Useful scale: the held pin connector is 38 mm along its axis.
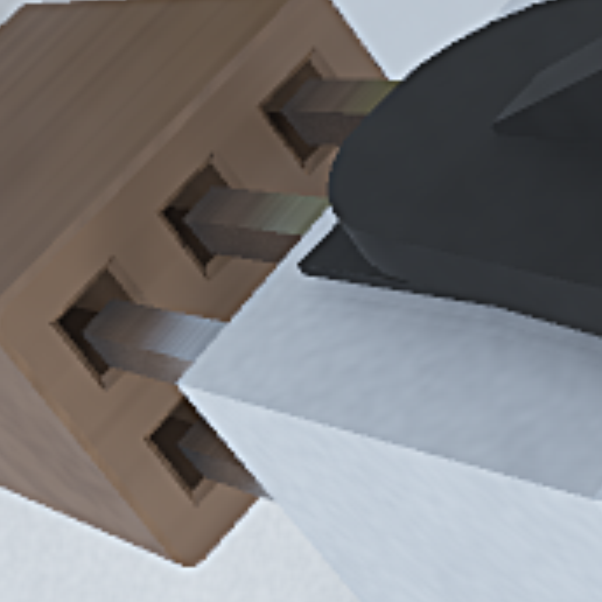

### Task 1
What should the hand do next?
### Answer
It's lined up and straight, so slide it straight in.
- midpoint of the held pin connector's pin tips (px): (257, 275)
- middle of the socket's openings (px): (256, 273)
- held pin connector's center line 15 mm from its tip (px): (465, 311)
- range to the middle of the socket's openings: 10.3 cm
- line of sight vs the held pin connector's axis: 36°

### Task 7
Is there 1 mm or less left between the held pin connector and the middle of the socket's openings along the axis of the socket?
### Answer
yes
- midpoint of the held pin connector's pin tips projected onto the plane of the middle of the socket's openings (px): (255, 275)
